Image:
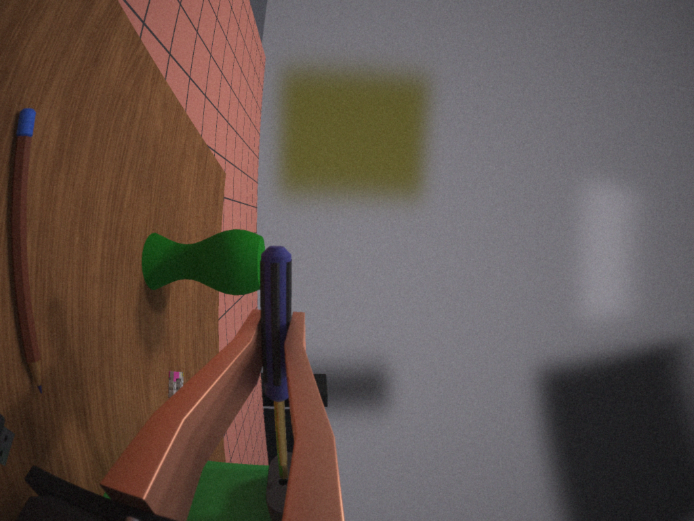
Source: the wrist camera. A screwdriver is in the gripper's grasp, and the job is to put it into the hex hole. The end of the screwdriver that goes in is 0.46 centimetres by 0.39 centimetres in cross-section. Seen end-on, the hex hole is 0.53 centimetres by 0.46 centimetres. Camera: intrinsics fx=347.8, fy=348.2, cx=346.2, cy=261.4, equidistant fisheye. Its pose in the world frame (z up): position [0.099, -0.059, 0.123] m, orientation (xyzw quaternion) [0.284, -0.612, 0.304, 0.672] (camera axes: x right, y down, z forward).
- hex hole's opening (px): (282, 481)
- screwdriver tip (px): (283, 476)
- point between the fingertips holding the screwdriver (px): (279, 332)
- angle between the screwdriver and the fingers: 102°
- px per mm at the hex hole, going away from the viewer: 1.5
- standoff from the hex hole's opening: 4.7 mm
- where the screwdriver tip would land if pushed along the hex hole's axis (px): (284, 481)
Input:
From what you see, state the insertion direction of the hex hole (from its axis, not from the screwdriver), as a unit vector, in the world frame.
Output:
[-0.93, 0.37, 0.00]
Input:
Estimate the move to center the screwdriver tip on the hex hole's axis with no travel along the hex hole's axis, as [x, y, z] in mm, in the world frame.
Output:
[0.0, 0.1, -0.9]
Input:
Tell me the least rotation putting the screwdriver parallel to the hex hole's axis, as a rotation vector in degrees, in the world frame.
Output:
[0, 1, 9]
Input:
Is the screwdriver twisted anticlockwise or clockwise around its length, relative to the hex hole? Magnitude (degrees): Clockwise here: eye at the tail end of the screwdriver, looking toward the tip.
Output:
Unclear from this view: probably between 31° clockwise and 3° anticlockwise. A closer look or another angle would help.
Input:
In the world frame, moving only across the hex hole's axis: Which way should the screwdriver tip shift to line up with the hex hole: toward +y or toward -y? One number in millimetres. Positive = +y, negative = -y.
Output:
0.1
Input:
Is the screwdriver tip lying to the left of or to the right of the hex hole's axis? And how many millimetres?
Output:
0.9 mm right
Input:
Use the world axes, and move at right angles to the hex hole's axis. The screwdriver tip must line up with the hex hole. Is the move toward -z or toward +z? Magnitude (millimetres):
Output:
0.9 mm -z
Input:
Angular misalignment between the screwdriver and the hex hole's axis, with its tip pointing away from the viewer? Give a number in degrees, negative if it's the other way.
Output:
-8
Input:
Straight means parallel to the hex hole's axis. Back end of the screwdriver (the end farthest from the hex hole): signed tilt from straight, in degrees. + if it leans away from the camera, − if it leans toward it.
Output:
8°
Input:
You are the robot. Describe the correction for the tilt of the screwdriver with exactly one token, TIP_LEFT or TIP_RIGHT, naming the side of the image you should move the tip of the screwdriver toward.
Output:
TIP_RIGHT
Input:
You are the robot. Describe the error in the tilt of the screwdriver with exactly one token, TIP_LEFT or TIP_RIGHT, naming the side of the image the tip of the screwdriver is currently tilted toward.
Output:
TIP_LEFT
